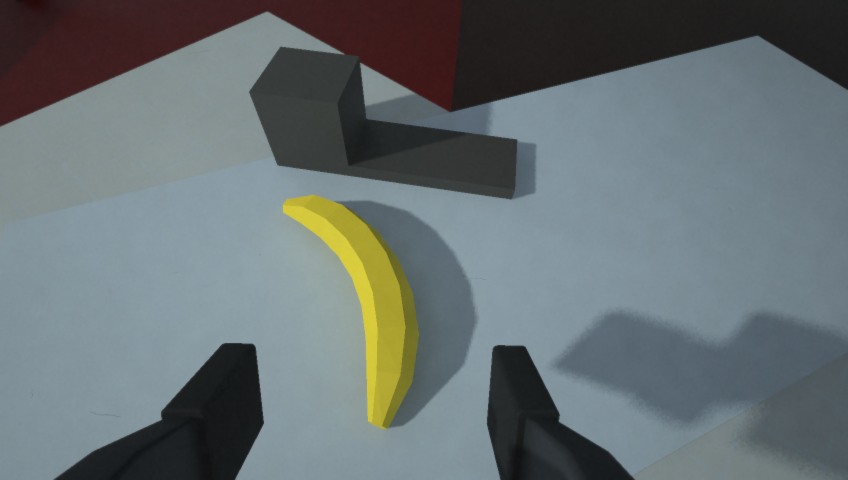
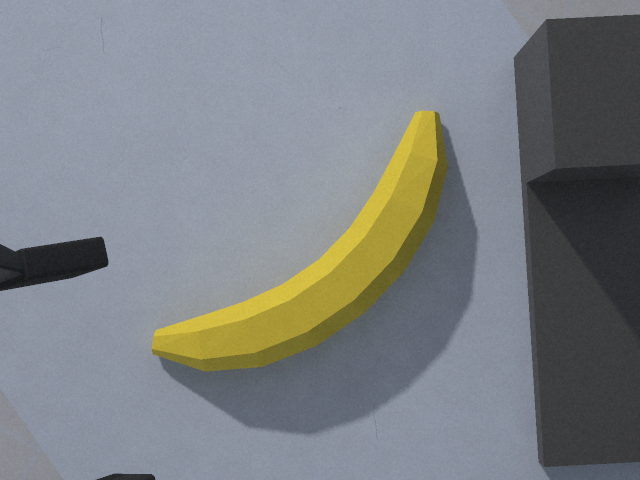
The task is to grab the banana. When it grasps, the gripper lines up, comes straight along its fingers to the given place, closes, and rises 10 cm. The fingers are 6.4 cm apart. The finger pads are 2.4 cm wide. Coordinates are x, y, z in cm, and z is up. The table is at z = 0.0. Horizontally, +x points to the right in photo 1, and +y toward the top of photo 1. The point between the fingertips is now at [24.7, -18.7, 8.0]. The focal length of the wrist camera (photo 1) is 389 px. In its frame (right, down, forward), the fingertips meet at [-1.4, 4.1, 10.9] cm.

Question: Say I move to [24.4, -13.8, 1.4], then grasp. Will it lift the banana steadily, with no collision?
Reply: Yes.
